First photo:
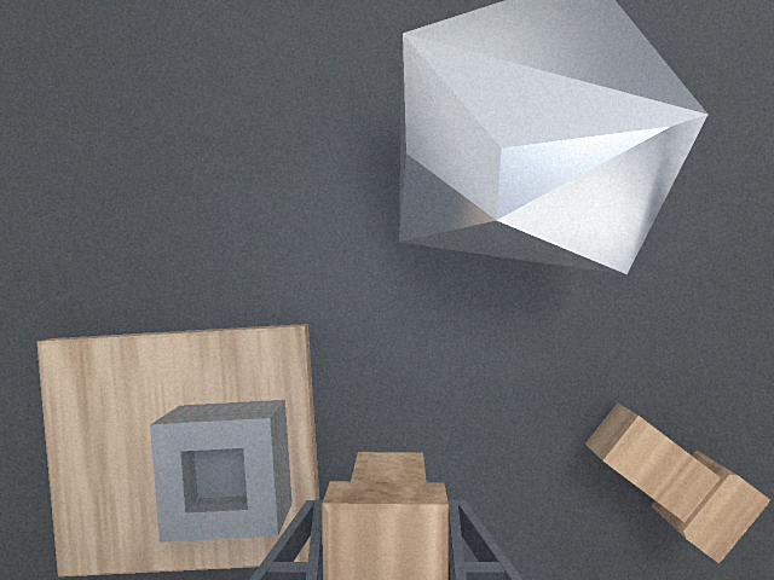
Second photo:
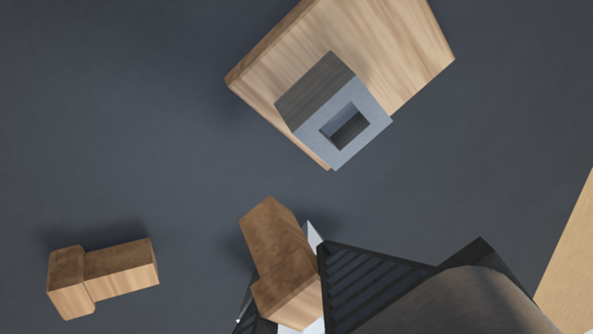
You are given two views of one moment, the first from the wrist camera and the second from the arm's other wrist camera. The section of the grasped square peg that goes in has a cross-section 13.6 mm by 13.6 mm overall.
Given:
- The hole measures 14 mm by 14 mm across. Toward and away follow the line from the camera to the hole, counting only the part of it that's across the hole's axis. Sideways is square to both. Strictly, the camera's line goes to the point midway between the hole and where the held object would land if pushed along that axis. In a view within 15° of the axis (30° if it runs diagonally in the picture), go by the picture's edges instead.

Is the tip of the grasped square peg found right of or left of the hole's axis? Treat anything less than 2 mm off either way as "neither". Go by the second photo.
left
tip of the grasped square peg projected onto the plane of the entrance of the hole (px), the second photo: x=259, y=202
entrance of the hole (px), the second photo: x=345, y=127
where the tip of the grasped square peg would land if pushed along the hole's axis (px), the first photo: x=390, y=472
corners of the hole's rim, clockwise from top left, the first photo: x=180, y=451, x=243, y=447, x=247, y=509, x=185, y=513
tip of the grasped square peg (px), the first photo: x=390, y=484
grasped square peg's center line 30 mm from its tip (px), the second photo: x=299, y=289
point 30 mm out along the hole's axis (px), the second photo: x=392, y=185
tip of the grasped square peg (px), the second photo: x=265, y=216
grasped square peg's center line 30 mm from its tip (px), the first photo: x=386, y=549

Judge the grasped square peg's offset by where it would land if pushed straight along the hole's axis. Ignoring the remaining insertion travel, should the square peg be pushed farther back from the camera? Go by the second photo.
No.

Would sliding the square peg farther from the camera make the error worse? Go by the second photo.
Yes

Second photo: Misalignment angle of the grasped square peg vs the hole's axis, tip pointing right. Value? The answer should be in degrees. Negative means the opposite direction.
-1.0
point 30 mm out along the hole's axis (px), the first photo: x=163, y=541
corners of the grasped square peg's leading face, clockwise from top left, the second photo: x=238, y=221, x=269, y=194, x=292, y=212, x=262, y=236

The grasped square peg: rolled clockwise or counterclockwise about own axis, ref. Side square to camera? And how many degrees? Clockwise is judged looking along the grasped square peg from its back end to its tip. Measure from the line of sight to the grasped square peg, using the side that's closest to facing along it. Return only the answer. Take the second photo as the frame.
counterclockwise, 20.9 degrees
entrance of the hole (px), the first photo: x=214, y=480
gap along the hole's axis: 7.1 mm

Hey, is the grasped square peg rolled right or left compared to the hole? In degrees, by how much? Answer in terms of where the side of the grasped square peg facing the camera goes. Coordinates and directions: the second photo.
right, 3.4 degrees

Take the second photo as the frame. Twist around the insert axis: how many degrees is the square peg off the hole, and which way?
3.4°, clockwise

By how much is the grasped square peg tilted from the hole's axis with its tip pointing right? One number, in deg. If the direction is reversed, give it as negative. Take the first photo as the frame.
1.0
